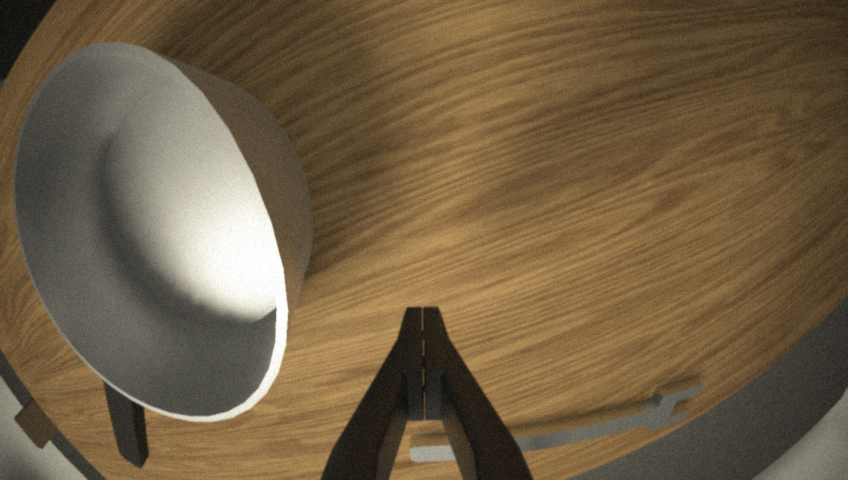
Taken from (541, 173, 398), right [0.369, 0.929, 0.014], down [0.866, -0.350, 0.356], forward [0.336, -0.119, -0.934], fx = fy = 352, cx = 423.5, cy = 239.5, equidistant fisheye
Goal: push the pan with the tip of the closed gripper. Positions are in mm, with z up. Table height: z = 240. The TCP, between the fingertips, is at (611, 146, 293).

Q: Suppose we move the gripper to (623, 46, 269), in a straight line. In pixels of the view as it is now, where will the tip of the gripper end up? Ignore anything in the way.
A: (256, 371)

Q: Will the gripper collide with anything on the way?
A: Yes

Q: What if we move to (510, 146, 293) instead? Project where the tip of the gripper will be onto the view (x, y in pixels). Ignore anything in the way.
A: (298, 58)

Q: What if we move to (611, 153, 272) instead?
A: (438, 295)

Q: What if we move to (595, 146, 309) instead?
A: (402, 319)

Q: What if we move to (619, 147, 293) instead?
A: (432, 345)

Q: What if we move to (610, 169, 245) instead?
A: (464, 254)

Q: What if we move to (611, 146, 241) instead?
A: (421, 269)

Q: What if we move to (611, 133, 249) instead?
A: (397, 285)

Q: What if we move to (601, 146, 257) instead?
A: (411, 265)
